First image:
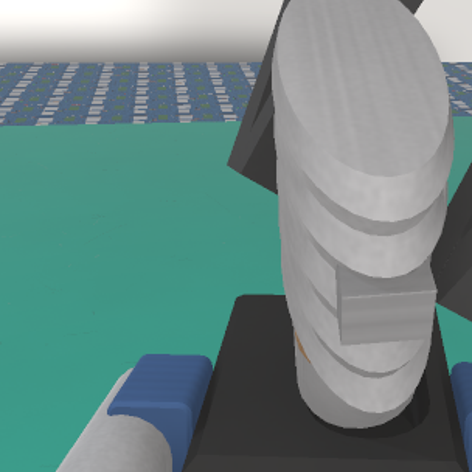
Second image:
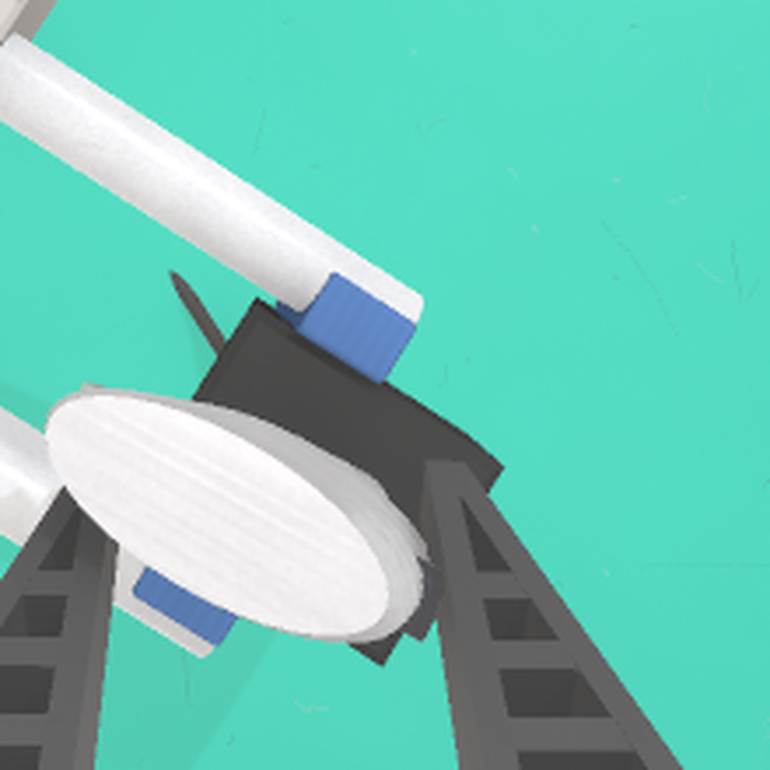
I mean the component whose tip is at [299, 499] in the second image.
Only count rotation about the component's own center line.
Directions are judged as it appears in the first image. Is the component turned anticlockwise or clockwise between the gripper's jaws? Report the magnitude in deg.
27° clockwise
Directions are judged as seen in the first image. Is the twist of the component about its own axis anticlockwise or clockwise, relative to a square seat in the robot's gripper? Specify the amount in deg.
27° clockwise
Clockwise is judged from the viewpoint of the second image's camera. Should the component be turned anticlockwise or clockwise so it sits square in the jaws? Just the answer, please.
anticlockwise
